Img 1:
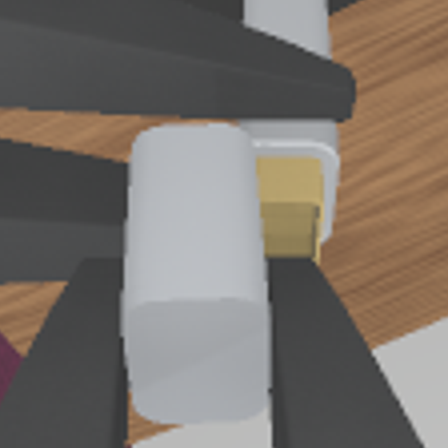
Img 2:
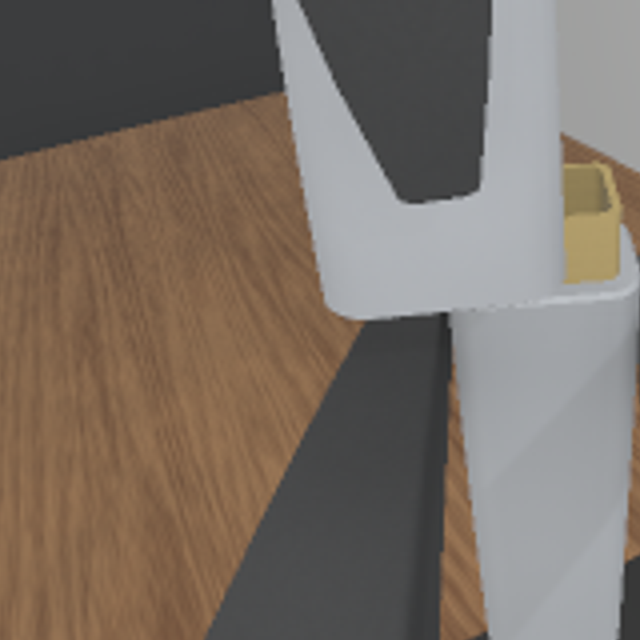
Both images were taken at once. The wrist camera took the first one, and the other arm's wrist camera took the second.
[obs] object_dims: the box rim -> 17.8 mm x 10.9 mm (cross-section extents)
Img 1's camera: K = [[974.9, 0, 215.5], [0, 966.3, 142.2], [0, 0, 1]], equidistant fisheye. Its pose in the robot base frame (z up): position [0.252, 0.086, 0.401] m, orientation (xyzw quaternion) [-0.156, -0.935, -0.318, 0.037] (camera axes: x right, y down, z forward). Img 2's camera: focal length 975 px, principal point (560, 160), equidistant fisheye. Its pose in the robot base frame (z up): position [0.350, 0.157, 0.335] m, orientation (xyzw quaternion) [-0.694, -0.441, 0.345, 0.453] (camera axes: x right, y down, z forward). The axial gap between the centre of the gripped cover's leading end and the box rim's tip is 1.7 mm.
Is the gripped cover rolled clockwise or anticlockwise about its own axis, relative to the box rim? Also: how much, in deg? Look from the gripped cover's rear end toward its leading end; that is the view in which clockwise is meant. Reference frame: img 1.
1.9° anticlockwise
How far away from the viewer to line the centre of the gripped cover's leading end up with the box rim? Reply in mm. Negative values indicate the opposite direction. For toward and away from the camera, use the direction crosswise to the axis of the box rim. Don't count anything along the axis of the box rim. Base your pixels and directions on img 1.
11.1
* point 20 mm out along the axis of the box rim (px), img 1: (285, 338)
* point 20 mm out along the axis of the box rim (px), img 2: (535, 35)
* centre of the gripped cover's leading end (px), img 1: (194, 189)
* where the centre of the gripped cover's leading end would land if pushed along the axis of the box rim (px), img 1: (195, 181)
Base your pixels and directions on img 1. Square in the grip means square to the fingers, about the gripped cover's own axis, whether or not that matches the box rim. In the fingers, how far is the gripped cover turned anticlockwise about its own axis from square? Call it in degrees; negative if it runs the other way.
1.9
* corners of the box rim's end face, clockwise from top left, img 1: (251, 195), (325, 198), (316, 279), (248, 277)
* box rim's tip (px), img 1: (285, 239)
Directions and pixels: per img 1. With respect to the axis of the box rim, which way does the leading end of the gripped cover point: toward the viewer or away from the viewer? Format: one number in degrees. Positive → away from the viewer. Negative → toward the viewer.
0.9
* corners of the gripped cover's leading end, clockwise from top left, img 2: (330, 230), (548, 208), (573, 300), (322, 326)
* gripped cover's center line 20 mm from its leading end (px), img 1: (196, 288)
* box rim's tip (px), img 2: (539, 192)
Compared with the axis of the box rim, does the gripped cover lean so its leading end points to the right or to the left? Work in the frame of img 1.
left
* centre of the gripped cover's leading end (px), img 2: (443, 263)
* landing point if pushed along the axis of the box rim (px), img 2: (444, 276)
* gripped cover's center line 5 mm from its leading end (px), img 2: (438, 222)
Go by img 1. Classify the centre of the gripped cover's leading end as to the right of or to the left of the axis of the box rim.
left
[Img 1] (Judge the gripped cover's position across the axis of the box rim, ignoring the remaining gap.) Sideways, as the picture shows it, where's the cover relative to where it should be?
Too far left
